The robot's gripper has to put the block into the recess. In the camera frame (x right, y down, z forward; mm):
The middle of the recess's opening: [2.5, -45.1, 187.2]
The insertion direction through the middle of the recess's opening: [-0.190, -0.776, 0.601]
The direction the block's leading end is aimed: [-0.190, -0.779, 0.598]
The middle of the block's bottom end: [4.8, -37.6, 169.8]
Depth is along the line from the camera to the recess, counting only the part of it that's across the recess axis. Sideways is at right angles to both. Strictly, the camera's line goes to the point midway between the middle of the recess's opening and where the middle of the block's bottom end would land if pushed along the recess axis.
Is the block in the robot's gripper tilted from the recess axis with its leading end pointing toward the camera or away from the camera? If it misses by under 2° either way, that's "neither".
neither

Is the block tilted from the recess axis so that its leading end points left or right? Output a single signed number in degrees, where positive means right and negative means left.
0

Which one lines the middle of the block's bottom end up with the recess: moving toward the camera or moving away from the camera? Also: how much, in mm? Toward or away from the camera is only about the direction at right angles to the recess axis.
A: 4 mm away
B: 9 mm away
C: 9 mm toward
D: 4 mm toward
B
